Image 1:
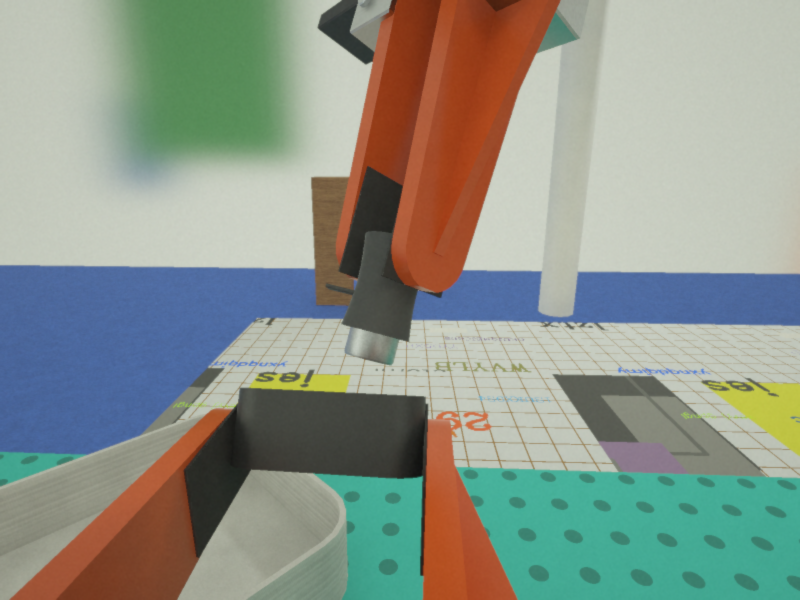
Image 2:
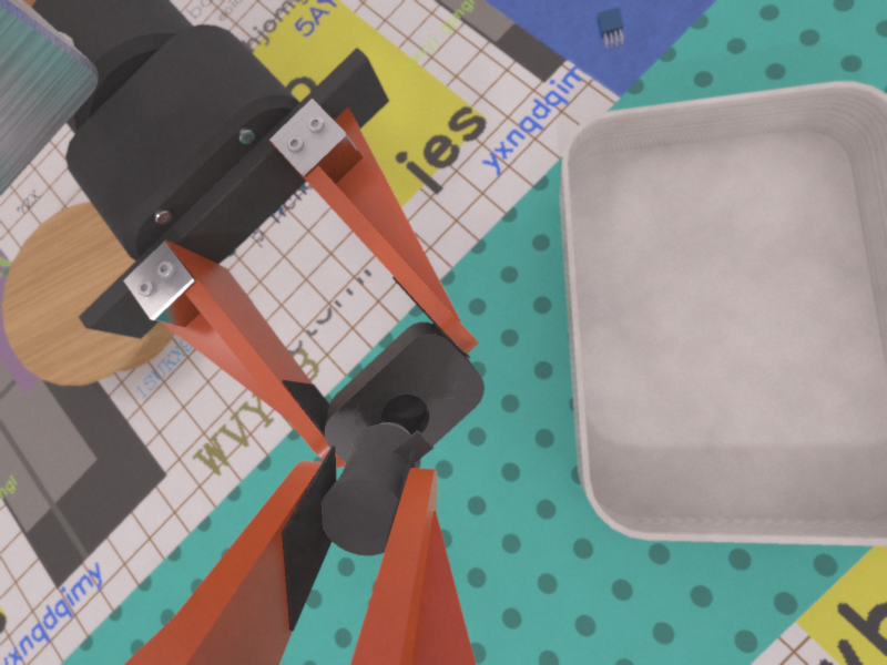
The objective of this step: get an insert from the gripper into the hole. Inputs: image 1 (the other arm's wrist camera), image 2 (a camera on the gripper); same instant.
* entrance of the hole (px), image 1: (342, 392)
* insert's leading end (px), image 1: (368, 359)
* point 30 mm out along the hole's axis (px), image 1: (351, 269)
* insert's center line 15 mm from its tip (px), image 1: (384, 297)
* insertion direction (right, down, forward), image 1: [-0.05, 0.97, -0.22]
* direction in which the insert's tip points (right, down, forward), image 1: [-0.25, 0.96, -0.10]
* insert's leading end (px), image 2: (390, 443)
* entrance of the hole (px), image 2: (405, 417)
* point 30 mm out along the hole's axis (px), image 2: (416, 473)
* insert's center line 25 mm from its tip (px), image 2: (366, 506)
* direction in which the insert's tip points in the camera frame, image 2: [0.10, -0.27, 0.96]
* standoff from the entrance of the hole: 8 mm
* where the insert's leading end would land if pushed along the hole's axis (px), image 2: (388, 430)
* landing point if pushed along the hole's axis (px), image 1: (366, 393)

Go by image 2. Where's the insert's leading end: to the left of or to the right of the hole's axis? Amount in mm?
left, 5 mm

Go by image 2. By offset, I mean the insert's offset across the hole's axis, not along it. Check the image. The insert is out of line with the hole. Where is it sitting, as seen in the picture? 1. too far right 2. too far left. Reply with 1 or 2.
2

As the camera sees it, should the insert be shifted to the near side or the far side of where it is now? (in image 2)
the near side

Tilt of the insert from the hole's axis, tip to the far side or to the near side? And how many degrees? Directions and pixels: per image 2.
near side, 2°

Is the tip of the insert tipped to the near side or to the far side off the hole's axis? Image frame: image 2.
near side

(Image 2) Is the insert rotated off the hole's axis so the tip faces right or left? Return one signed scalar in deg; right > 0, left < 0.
14

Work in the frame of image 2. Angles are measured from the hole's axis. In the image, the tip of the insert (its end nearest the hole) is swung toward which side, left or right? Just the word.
right

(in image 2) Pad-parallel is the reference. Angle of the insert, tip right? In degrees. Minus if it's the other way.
0

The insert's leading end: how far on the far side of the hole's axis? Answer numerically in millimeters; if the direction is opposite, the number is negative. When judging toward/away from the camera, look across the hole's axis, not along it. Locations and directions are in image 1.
-1

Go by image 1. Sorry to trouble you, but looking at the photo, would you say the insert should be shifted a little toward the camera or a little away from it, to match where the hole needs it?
away
